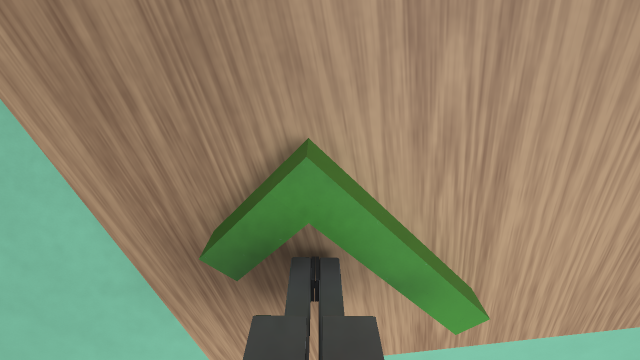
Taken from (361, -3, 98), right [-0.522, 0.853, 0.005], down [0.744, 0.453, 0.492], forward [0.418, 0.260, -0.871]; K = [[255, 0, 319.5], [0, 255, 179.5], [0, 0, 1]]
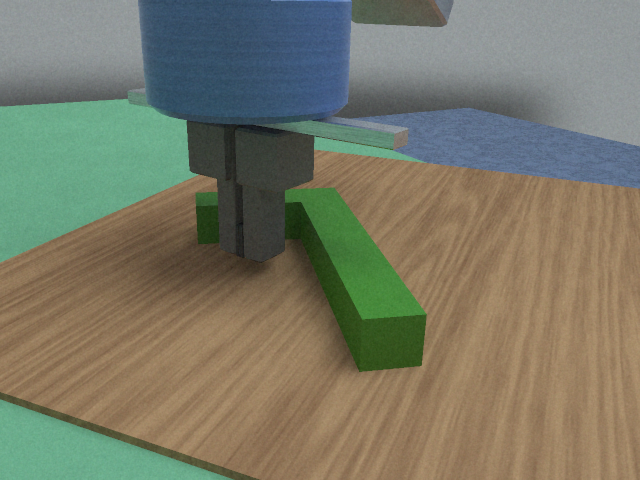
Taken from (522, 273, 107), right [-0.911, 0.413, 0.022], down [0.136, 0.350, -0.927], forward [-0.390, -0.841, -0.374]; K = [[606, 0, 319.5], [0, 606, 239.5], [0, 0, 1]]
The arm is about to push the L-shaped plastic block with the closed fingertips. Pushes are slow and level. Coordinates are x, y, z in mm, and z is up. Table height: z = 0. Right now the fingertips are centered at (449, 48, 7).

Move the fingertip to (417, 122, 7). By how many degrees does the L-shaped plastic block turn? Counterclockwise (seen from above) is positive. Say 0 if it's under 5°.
20

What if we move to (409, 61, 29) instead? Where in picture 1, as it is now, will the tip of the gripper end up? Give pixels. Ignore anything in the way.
(397, 261)

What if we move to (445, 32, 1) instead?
(292, 240)

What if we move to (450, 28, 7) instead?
(277, 253)

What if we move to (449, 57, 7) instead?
(329, 273)

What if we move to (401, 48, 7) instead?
(373, 199)
